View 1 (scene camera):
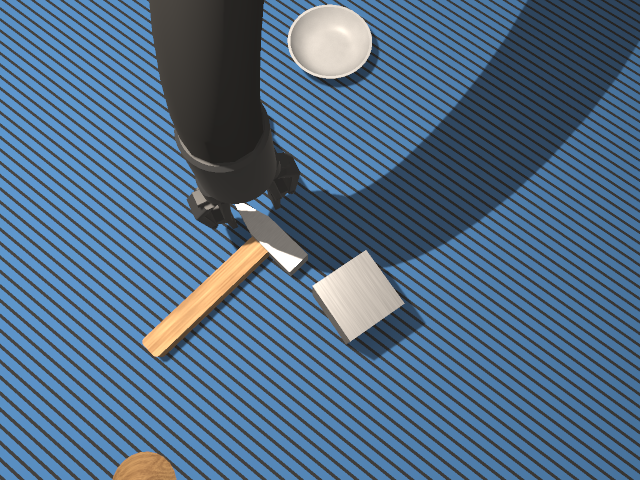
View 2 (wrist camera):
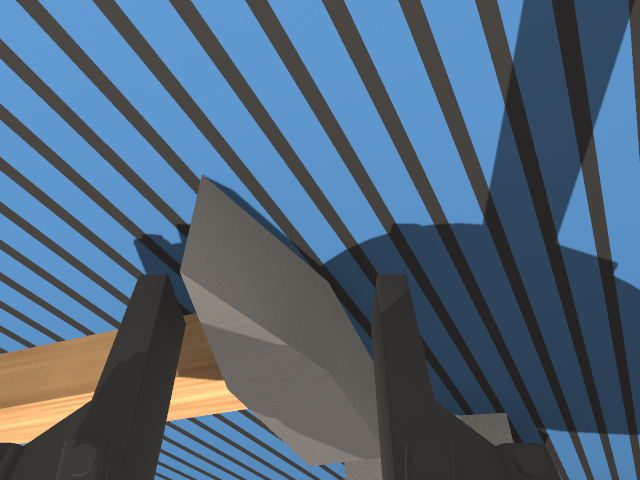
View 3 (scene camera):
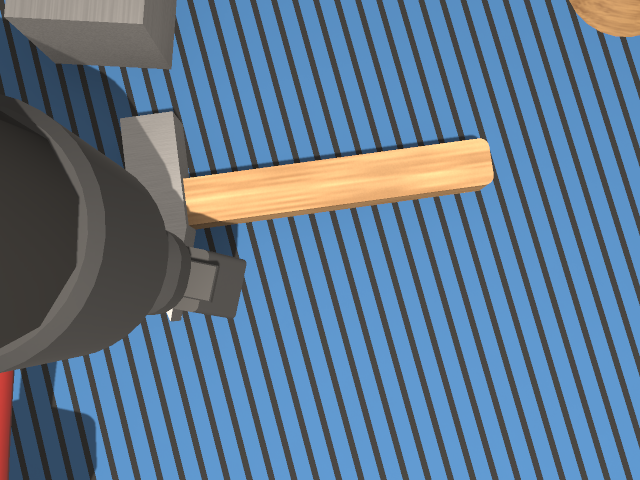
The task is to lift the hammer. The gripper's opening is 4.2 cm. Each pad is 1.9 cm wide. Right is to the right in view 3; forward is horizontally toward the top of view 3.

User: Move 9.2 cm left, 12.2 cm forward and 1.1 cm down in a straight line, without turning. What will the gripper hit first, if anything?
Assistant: The hammer
